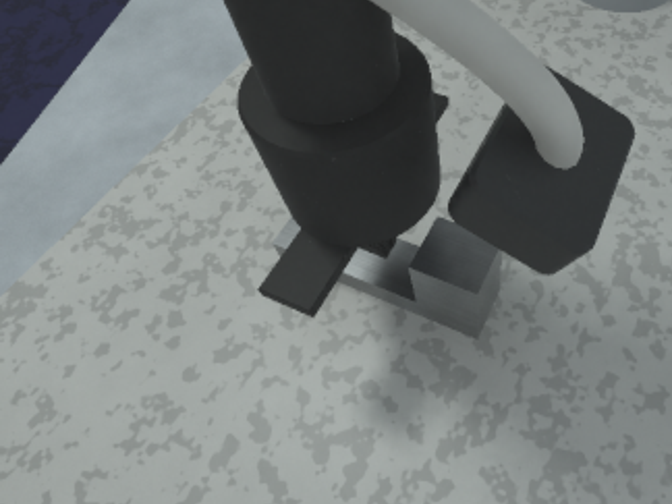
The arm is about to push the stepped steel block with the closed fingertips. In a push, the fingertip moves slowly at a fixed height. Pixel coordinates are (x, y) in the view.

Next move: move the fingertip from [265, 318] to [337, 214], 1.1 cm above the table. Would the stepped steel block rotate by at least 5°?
Yes.
